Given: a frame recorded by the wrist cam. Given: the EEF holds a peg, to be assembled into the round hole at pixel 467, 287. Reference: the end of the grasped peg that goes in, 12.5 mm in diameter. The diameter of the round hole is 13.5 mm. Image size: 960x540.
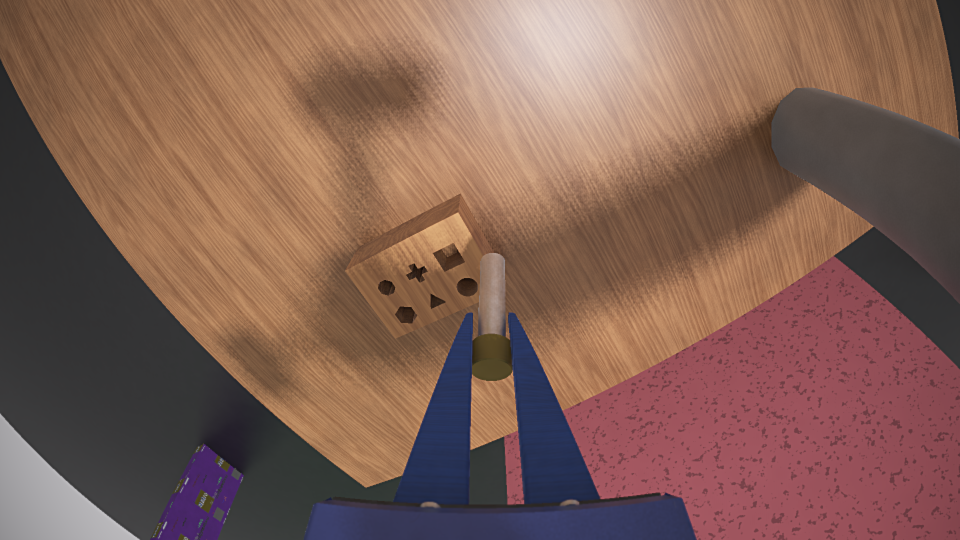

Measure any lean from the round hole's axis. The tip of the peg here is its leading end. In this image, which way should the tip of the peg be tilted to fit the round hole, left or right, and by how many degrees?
Left, 2 degrees

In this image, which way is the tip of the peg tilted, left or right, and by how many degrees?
Right, 2 degrees

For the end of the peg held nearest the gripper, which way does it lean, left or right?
left

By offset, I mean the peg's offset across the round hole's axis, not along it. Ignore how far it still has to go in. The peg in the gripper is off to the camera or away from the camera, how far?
To the camera, 35.7 mm.

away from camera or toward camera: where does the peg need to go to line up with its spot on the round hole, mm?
away from camera, 35.7 mm

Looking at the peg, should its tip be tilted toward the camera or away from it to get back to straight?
away

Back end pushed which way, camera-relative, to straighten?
Toward the camera.

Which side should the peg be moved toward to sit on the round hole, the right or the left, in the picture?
left

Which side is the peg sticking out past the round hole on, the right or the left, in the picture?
right

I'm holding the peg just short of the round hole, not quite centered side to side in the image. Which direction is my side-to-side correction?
Leftward.
